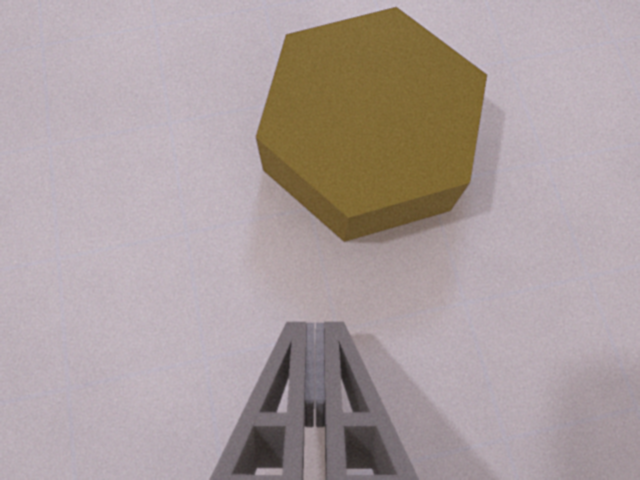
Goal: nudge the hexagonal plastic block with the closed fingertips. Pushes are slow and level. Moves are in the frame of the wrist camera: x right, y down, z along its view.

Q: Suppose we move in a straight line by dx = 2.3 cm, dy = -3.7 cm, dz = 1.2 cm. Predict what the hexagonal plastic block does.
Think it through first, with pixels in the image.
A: The push goes from (315, 334) to (422, 154).
In the image, it goes mostly up.
The center of mass is at (370, 124). Projected to the push's height, it's at (371, 118).
The push's line passes right of the center of mass.
Pushing up, right of the center of mass, turns it counterclockwise.
Answer: It slides, and turns counterclockwise by about 15° (seen from above).
